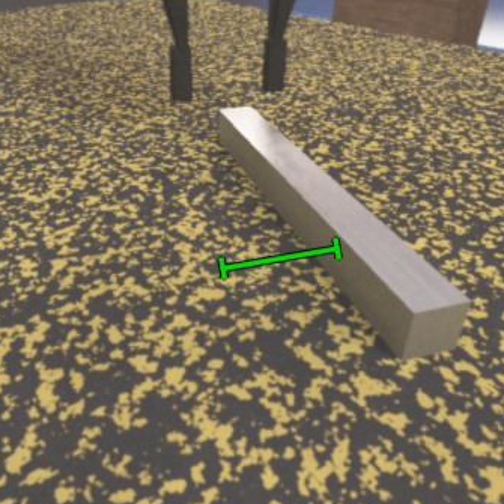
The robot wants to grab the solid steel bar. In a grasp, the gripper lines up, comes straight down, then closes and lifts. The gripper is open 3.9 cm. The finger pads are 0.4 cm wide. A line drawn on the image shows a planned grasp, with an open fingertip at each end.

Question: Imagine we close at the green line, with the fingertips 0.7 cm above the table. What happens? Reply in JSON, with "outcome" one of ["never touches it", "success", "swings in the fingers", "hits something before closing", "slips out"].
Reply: {"outcome": "hits something before closing"}
